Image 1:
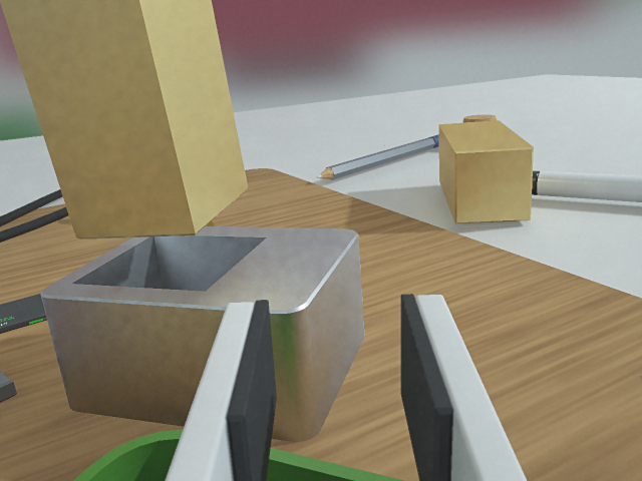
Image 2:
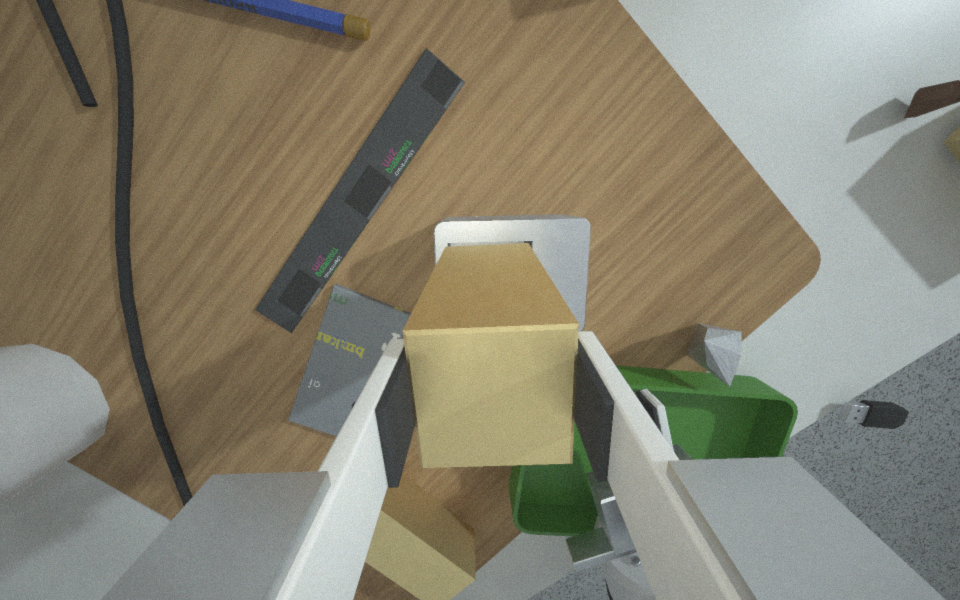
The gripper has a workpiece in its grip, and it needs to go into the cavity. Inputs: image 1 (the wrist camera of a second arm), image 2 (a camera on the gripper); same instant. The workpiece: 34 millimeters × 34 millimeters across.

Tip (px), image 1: (168,213)
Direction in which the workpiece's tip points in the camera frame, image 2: [0.01, -0.34, 0.94]
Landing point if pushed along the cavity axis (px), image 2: (486,278)
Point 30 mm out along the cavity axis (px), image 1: (157,149)
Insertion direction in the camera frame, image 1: [0.08, 0.94, 0.33]

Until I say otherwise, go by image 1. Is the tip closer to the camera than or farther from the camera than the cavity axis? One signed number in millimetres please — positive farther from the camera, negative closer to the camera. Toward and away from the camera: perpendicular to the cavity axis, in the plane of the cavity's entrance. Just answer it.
3.2

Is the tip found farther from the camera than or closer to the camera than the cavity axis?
Farther
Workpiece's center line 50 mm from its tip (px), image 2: (490,333)
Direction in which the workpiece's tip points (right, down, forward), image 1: [0.14, 0.92, 0.37]
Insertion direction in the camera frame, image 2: [-0.03, -0.27, 0.96]
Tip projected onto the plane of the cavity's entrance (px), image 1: (175,255)
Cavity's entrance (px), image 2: (490,283)
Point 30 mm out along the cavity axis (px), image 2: (495,301)

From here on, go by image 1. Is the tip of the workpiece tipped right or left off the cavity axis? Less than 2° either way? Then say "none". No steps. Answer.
Right

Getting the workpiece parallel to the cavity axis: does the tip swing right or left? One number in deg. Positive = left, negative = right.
4.3
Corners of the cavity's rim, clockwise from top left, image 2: (447,243), (532,240), (531,321), (451,323)
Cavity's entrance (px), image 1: (175,258)
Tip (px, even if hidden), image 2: (488,283)

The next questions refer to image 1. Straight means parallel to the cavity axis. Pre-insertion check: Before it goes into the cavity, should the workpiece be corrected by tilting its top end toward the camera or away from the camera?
Its top end should be tilted 1.8° away from the camera.

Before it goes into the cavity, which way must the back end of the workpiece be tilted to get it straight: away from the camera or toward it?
The back end must be tilted 1.8° away from the camera.
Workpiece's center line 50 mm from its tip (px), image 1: (118,19)
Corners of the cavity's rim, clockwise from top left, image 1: (71,283), (153,234), (266,237), (205,291)

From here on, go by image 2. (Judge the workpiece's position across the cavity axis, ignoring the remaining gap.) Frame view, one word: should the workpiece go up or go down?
down

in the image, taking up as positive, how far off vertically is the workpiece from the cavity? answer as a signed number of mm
+2.6 mm
